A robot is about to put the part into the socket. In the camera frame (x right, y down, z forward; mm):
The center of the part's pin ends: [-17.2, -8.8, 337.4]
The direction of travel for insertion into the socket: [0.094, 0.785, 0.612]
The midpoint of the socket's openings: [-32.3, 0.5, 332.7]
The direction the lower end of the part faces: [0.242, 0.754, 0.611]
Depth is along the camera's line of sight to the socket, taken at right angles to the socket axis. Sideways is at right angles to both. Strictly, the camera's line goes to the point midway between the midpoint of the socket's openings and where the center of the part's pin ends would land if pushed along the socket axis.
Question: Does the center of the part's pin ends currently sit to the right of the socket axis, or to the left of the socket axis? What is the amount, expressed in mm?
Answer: 16.8 mm right

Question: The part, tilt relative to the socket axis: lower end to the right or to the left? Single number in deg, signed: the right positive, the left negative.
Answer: 9

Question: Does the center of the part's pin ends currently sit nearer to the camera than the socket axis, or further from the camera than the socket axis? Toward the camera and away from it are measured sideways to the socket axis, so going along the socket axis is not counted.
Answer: further
